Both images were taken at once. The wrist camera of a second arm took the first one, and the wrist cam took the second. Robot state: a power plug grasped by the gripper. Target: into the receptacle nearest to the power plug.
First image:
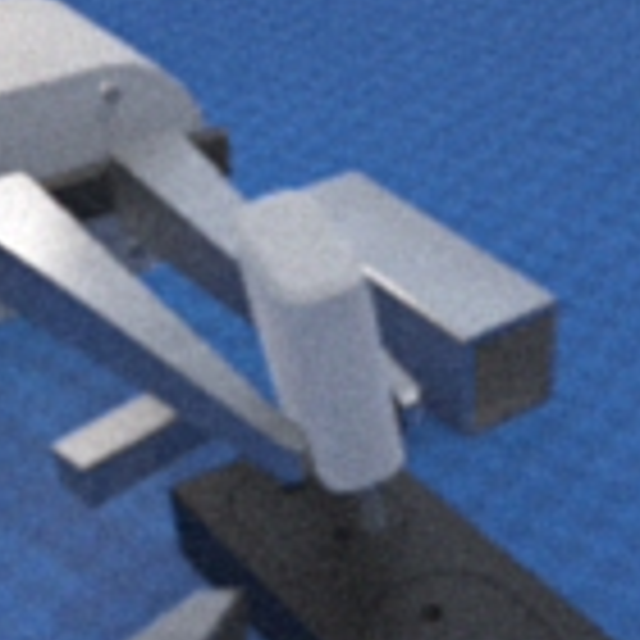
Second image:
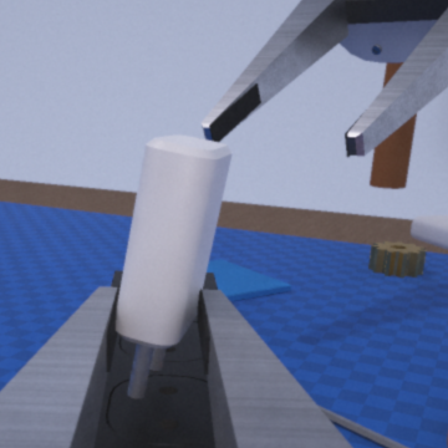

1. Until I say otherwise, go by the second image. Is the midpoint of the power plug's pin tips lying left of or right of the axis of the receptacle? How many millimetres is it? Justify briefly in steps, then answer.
Tip at [145, 382], receptacle at [168, 406]
Gap along the axis ≈ 4.1 mm
Pushed straight in, it lands at [145, 396]
Its miss has a component of 23.4 px left
Scale that way ≈ 3.8 px/mm
Offset = 23.4 / 3.8 = 6.2 mm
Answer: 6.2 mm left
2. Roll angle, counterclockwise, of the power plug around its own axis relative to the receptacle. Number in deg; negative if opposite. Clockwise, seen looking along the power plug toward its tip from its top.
-14
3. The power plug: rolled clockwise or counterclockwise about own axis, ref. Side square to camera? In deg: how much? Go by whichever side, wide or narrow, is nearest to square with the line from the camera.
11° clockwise
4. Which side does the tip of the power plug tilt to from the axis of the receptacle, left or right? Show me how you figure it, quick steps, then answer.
Tip at [145, 382]
50 mm back along its center line: [182, 196]
If it were straight, that would be at [149, 192]
The difference has a component of 33.3 px right
At about 4.17 px/mm, that's 33.3 / 4.17 = 8.0 mm
Its top leans asin(8.0 / 50) = 9° that way, so its tip points left
Answer: left
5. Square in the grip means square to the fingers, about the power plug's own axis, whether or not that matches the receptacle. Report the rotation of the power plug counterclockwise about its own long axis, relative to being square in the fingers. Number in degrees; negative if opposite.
-14
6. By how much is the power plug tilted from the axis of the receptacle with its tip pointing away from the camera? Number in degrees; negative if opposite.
1
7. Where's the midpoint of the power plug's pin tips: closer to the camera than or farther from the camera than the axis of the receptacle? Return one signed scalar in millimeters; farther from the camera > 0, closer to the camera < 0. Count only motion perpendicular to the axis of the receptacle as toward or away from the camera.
5.5
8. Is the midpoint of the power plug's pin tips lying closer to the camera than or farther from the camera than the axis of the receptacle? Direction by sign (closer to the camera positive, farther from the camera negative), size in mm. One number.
-5.5
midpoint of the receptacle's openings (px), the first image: [318, 510]
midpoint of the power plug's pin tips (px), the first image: [356, 497]
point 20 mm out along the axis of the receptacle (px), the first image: [312, 433]
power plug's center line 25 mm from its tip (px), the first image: [334, 405]
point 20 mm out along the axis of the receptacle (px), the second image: [170, 334]
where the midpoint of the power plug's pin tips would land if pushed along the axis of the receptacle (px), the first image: [357, 512]
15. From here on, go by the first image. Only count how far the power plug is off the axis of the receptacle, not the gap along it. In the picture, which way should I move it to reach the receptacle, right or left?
left
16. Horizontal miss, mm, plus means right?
8.2 mm
